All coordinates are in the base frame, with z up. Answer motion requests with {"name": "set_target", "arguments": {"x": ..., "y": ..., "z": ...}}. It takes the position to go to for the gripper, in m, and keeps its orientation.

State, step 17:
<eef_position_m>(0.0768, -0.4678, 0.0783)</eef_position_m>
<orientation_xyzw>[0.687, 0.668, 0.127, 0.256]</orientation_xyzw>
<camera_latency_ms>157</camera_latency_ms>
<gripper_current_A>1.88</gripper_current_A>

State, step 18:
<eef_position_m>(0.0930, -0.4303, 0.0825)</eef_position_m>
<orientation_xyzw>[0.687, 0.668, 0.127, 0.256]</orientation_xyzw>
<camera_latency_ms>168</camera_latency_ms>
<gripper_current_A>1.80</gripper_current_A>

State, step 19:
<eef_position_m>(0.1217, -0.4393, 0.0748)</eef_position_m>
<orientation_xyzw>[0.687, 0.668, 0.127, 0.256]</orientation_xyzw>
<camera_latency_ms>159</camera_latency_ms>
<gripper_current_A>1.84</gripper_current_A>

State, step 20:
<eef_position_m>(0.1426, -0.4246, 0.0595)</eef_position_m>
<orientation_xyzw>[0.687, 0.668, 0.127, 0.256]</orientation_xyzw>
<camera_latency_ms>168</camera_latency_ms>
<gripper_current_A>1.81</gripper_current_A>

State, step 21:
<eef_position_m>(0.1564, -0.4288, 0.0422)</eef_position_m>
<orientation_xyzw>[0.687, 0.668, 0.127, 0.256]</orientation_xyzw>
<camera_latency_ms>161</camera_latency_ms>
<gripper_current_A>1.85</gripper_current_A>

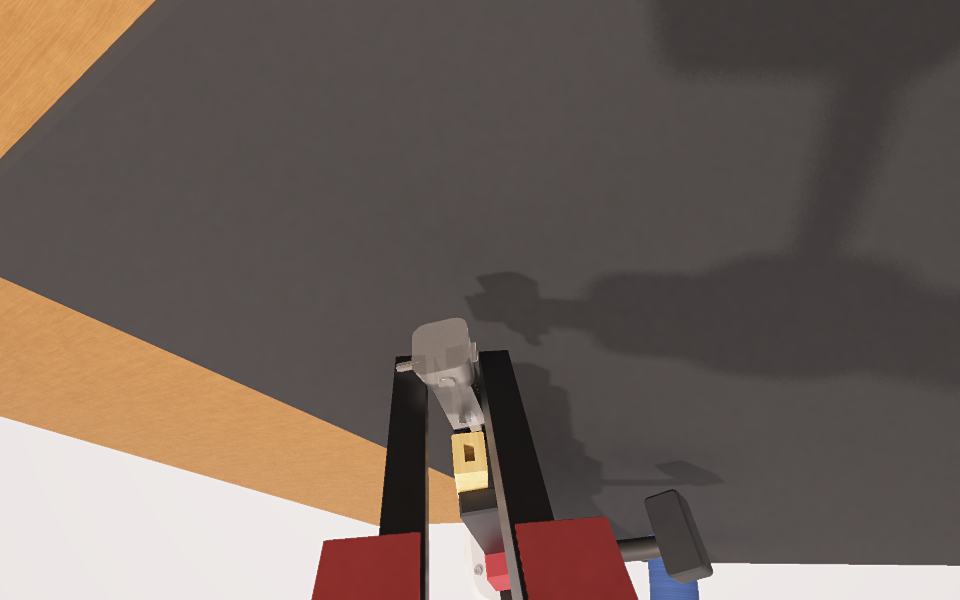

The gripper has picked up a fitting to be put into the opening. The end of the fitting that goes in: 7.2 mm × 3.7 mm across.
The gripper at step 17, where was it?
(0.0768, -0.4678, 0.0783)
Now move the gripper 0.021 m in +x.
{"name": "set_target", "arguments": {"x": 0.1774, "y": -0.4288, "z": 0.0422}}
